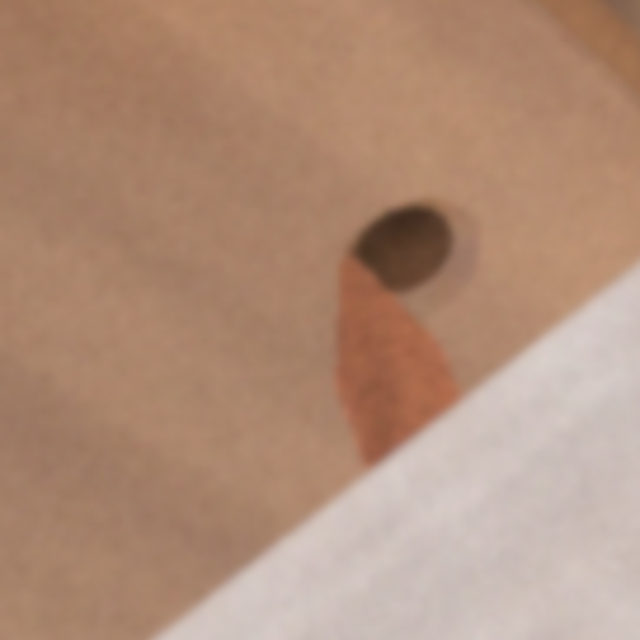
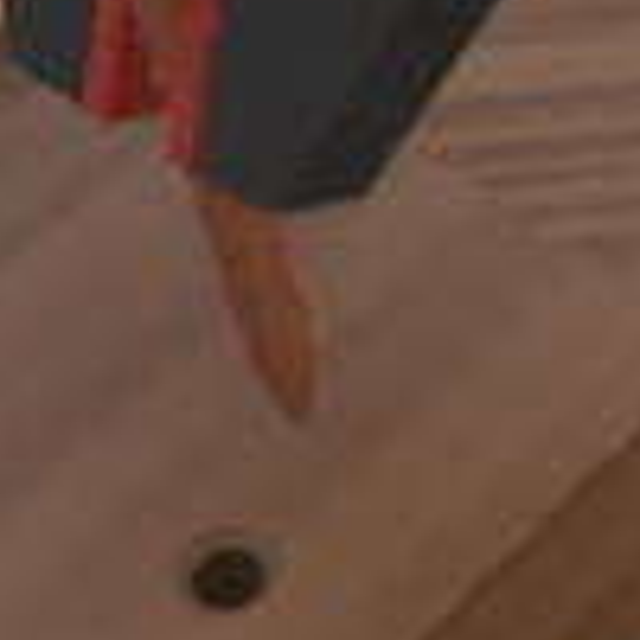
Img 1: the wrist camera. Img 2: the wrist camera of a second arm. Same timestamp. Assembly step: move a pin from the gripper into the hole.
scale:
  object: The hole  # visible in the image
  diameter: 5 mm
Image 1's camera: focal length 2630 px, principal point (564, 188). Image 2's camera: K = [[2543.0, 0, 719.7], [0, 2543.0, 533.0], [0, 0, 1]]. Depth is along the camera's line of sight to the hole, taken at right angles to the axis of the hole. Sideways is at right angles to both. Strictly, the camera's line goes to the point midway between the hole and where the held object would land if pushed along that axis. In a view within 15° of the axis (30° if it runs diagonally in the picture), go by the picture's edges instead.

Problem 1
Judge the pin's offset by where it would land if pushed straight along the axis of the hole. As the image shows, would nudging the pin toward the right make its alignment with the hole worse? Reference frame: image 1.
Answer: No

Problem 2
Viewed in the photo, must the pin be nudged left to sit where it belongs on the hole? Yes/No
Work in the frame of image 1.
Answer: No

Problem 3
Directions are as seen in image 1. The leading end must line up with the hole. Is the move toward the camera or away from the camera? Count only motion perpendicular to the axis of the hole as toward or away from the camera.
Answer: Away

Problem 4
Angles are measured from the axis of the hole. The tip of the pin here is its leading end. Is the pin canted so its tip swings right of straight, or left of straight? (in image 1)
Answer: Right

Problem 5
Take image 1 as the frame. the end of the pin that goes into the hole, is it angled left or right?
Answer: right

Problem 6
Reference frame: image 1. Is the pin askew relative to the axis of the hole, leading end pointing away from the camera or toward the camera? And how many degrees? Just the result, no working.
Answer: Toward, 2°
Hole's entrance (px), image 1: (411, 262)
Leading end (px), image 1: (347, 262)
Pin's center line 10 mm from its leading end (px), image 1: (411, 425)
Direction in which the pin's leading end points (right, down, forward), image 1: [-0.31, -0.62, 0.72]
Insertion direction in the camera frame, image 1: [-0.40, -0.54, 0.74]
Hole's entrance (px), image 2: (225, 569)
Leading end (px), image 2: (303, 425)
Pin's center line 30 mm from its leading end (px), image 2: (191, 54)
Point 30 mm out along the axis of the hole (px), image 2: (147, 258)
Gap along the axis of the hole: 7 mm
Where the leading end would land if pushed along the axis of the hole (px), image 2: (316, 488)
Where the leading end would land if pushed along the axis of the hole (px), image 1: (295, 175)

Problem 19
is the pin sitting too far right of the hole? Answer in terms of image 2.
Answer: yes

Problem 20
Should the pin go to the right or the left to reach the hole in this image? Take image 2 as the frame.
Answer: The left

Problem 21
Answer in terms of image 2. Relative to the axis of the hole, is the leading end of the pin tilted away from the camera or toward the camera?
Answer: Toward

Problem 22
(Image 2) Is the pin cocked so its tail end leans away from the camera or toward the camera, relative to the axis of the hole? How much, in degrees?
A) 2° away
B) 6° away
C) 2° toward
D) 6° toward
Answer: B
